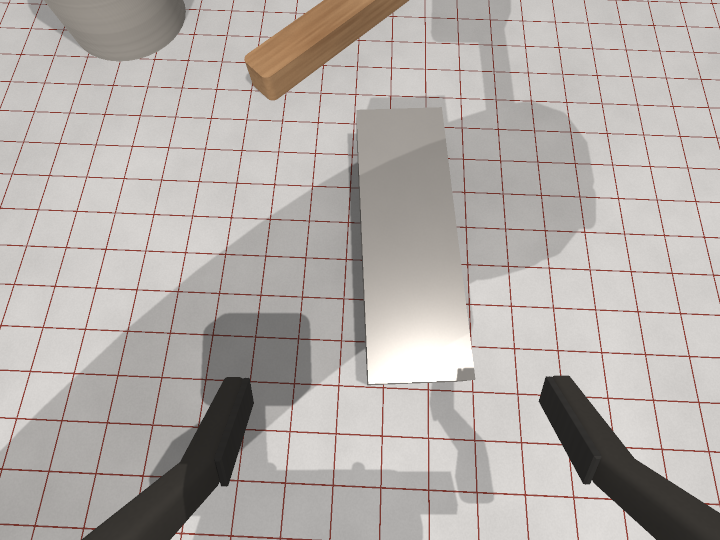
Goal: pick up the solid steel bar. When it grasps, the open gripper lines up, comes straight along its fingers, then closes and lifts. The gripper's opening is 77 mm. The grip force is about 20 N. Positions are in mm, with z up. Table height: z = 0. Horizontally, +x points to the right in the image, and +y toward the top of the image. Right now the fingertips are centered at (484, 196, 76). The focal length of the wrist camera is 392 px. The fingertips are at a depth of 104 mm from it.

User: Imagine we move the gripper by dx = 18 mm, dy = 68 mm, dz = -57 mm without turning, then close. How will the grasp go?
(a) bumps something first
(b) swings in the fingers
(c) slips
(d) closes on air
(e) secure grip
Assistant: e

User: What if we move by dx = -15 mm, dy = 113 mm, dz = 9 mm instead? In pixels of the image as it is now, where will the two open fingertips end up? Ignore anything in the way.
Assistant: (227, 32) and (459, 32)
